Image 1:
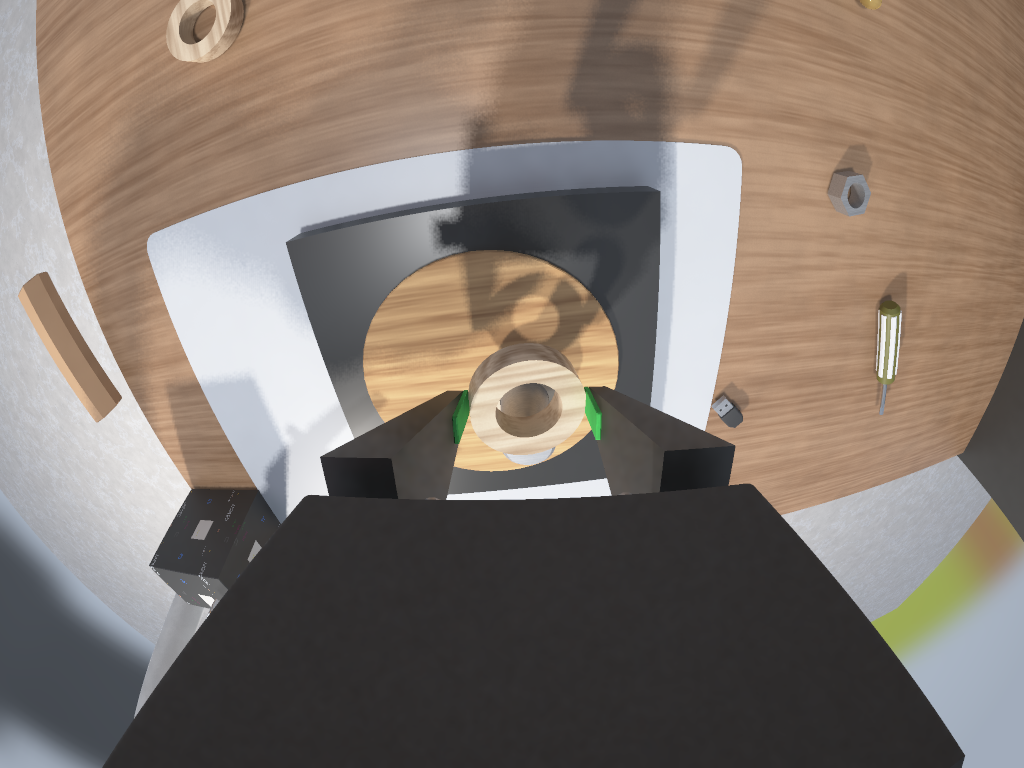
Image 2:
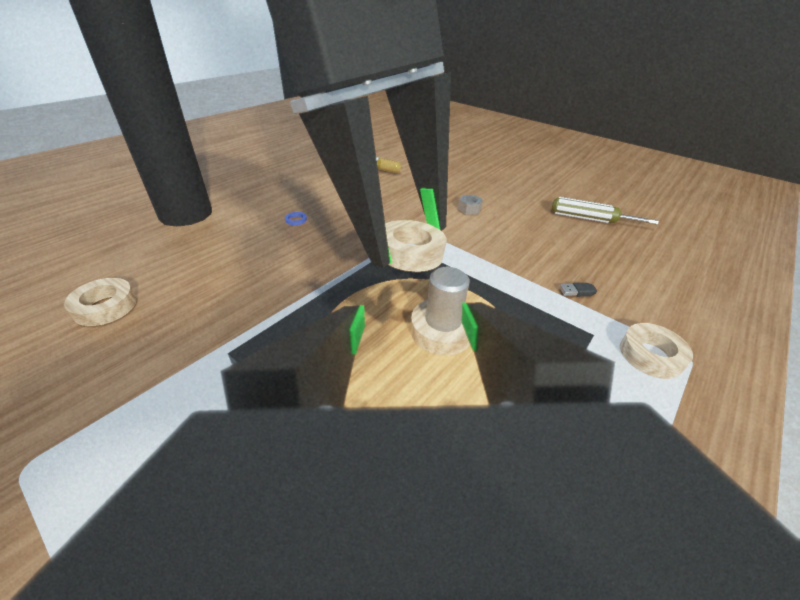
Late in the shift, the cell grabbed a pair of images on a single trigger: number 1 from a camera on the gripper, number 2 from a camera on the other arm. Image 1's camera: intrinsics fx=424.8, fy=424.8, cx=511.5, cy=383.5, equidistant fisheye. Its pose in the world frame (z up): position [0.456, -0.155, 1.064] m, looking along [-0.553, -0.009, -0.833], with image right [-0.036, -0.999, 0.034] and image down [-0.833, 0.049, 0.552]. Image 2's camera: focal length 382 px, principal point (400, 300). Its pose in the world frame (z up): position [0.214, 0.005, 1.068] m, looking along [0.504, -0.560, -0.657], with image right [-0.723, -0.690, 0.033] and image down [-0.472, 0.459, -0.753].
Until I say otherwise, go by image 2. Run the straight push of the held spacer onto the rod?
Not yet. Swing the held spacer's rear end 4° left and 5° closer to the camera, pivoting on its leading end. Move the held spacer 28 mm right and 19 mm closer to the camera. Then slide it straight on.
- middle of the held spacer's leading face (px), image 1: (523, 391)
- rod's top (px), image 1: (528, 448)
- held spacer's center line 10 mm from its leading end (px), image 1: (527, 406)
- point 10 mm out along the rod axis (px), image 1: (530, 463)
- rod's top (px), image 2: (450, 276)
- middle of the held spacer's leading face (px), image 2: (409, 253)
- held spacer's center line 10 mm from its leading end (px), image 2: (411, 240)
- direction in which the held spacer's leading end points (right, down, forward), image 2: [-0.11, 0.79, 0.60]
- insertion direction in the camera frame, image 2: [-0.03, 0.75, 0.66]
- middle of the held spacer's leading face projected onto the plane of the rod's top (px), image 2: (409, 256)
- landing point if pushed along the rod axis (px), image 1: (523, 388)
